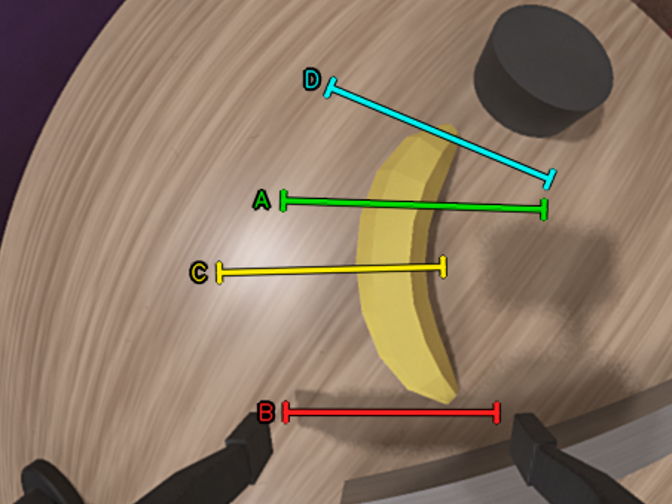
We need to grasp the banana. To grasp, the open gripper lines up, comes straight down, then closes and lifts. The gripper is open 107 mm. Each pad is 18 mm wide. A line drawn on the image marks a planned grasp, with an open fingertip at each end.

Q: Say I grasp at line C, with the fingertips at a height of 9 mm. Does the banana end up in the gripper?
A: Yes
